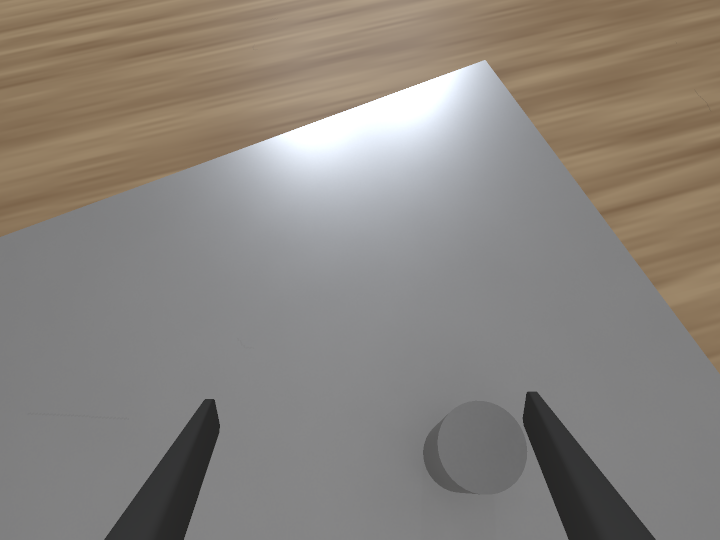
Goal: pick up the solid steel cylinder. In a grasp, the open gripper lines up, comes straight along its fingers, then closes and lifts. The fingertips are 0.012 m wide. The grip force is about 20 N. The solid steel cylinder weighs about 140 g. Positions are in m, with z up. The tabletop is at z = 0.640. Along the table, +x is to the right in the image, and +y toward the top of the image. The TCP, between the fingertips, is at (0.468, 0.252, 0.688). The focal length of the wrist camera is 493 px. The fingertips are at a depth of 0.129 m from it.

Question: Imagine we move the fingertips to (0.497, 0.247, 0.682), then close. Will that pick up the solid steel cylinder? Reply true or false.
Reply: true
